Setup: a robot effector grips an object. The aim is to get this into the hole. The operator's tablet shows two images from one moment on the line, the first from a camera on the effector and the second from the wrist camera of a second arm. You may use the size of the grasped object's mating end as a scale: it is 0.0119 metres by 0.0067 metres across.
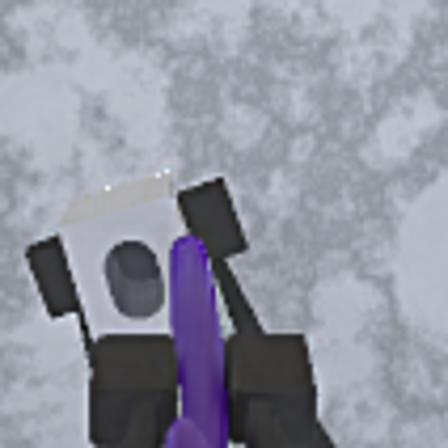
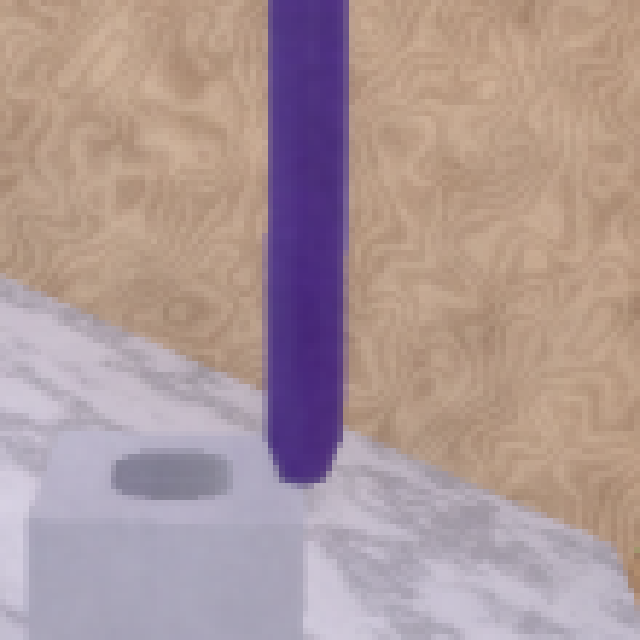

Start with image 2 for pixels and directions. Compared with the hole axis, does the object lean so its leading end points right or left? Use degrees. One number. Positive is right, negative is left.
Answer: 0
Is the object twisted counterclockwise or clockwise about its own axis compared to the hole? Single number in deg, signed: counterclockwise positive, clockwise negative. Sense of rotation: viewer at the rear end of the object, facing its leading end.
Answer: -1
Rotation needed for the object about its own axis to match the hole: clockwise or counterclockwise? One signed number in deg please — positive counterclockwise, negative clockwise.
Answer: 1
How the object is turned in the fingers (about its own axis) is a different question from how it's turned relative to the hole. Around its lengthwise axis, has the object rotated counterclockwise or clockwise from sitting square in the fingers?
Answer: counterclockwise
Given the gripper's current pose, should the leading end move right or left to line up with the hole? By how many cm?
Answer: left, 1.1 cm
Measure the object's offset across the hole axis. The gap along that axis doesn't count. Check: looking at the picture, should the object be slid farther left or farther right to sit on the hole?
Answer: Farther left
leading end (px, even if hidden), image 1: (191, 261)
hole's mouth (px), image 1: (134, 280)
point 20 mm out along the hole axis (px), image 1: (132, 303)
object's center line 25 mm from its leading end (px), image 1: (193, 290)
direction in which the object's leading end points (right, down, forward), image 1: [0.02, -0.03, 1.00]
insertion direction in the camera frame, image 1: [0.02, -0.03, 1.00]
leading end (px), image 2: (302, 473)
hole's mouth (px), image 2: (173, 474)
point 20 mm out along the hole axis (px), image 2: (175, 244)
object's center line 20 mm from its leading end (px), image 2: (306, 243)
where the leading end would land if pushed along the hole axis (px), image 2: (302, 474)
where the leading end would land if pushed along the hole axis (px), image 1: (191, 261)
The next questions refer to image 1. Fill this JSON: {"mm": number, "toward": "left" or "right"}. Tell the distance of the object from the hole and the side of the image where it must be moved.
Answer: {"mm": 11, "toward": "left"}
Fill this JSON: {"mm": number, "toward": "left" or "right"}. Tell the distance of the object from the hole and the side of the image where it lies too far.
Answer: {"mm": 11, "toward": "right"}
